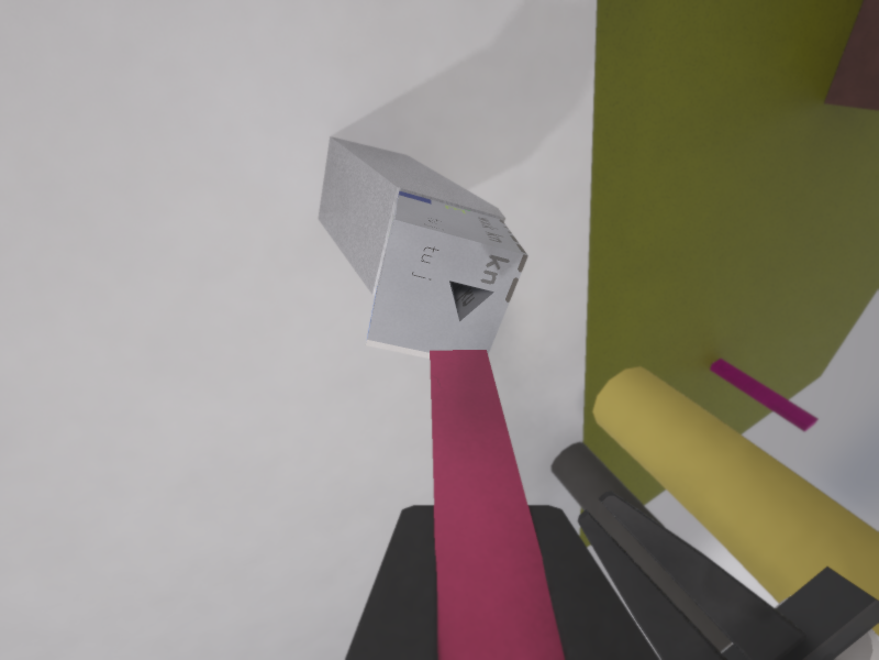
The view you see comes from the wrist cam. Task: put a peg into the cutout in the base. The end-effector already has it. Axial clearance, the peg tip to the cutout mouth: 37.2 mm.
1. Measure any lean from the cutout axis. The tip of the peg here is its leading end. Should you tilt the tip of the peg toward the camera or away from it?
toward

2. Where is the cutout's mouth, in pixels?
(467, 298)

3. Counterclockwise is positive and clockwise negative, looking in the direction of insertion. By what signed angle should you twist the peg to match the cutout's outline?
-15.4°

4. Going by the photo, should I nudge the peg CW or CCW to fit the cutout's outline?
Nudge it 15.4° CW.

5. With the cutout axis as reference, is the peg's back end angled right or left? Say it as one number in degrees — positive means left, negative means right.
0.9

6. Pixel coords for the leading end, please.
(457, 363)

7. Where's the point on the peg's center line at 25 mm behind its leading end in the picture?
(466, 429)

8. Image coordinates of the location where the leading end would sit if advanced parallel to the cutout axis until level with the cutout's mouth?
(447, 302)

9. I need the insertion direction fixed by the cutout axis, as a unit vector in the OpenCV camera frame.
[-0.06, -0.49, 0.87]

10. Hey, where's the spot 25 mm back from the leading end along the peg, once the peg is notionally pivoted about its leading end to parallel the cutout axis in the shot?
(469, 431)
